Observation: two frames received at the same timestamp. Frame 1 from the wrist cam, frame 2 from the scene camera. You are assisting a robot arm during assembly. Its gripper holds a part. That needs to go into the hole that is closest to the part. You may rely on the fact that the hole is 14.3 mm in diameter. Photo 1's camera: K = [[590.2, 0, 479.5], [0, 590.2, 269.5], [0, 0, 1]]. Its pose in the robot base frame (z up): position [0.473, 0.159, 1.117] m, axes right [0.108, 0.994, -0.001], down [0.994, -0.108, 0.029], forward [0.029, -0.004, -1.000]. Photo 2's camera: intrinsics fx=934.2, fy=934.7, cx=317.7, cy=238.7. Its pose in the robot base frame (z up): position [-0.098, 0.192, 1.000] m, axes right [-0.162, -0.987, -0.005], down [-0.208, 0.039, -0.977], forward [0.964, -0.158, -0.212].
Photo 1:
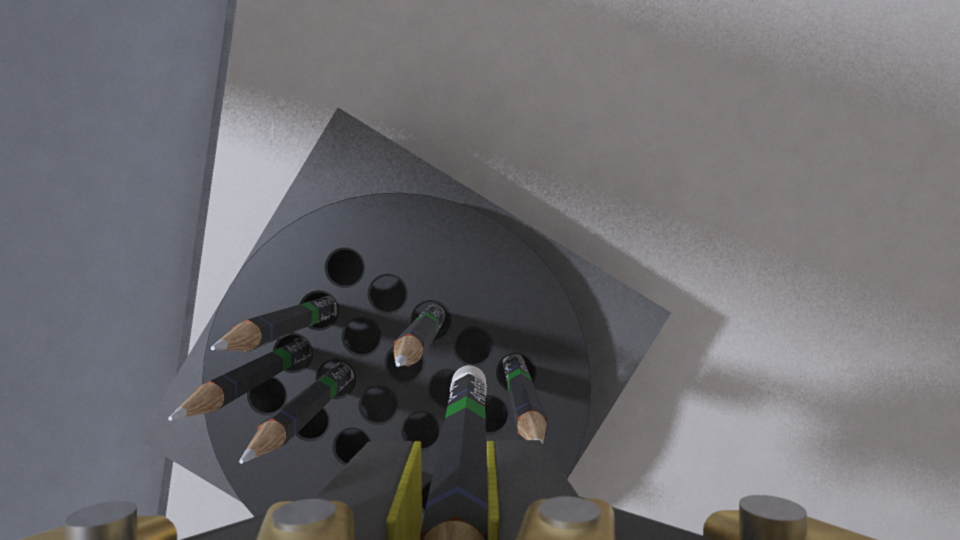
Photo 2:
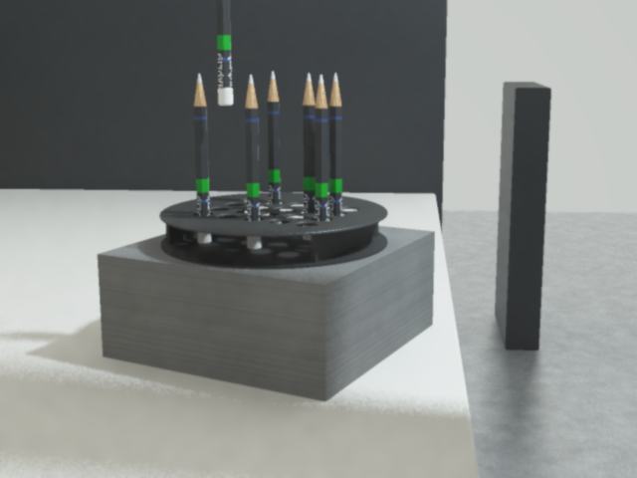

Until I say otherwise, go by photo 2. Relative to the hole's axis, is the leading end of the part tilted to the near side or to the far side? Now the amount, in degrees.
0.0 degrees
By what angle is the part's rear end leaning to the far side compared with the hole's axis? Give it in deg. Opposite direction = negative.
0.0
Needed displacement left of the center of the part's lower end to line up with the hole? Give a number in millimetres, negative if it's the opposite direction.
0.2
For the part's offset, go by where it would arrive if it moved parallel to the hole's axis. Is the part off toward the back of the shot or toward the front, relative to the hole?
Toward the front
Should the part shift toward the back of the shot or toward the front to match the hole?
Toward the back
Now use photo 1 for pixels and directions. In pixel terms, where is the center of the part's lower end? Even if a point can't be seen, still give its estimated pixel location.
[469, 381]
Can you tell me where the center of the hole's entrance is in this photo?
[473, 346]
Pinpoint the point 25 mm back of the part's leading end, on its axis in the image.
[467, 405]
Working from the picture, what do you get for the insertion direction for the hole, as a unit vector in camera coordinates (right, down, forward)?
[0.00, -0.03, 1.00]
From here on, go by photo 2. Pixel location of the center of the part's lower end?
[225, 105]
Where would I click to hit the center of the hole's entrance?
[228, 215]
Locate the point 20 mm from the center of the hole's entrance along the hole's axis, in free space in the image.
[227, 185]
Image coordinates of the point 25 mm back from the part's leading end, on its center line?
[224, 65]
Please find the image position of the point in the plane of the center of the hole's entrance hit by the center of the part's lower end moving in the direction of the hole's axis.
[228, 216]
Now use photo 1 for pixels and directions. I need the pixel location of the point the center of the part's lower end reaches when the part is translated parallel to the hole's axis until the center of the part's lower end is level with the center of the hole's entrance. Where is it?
[472, 341]
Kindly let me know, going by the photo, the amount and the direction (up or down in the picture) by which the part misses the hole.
Up, 2.0 mm
